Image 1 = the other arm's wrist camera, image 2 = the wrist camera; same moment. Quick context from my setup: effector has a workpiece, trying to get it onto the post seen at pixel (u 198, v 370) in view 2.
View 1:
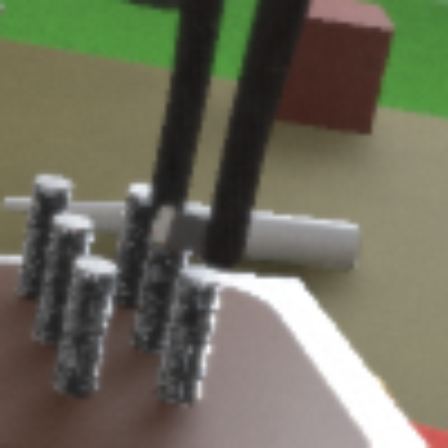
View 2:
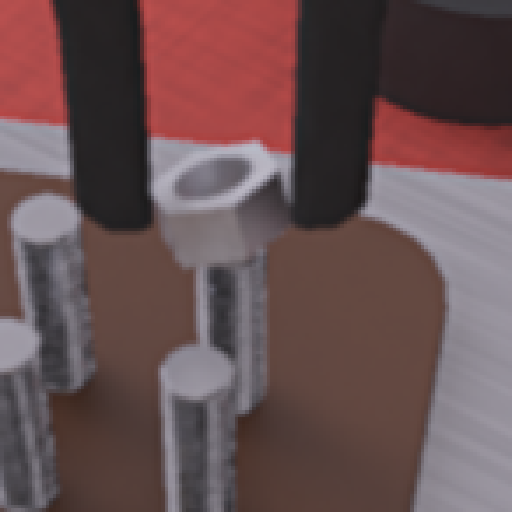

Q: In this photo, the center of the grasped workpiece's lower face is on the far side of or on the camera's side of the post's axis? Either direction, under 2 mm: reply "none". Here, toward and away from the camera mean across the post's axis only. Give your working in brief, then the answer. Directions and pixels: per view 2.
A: View 2: leading end at x=229, y=234, post at x=198, y=370
View 1: leading end at x=190, y=254, post at x=96, y=264
Let g be the gap along the axis, d the offset away from view 2's camera, and s the offset to the right in view 2
s ≈ 2.7 mm
In view 2 it looks 10.7 mm out along the axis: 0.68 g + 0.73 d - 0.01 s = 10.7
In view 1 it looks 12.0 mm across the axis (right is positive): 0.89 d + 0.45 s = 12.0
Solving: g = 2.8 mm, d = 12.1 mm
Answer: Far side

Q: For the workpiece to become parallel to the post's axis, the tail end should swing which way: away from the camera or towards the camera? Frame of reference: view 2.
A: Towards

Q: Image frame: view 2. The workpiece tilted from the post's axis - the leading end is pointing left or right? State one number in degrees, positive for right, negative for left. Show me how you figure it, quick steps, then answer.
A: Leading end at x=229, y=234
10 mm back along its center line: x=196, y=120
If it were straight, that would be at x=228, y=134
The difference has a component of 31.9 px left
At about 12.95 px/mm, that's 31.9 / 12.95 = 2.5 mm
Its tail end leans asin(2.5 / 10) = 14° that way, so its leading end points right
Answer: 14

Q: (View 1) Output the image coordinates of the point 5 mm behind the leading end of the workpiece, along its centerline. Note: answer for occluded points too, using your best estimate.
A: x=201, y=218

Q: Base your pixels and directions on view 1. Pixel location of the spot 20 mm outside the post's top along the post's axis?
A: x=122, y=121

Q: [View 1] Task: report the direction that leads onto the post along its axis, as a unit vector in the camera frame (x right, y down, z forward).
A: [-0.14, 0.93, 0.35]

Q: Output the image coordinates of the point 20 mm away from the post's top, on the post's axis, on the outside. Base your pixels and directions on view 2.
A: x=192, y=169

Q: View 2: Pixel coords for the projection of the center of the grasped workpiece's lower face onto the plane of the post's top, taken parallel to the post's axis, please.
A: x=229, y=260

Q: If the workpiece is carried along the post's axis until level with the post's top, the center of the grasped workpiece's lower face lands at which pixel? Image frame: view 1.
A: x=186, y=273
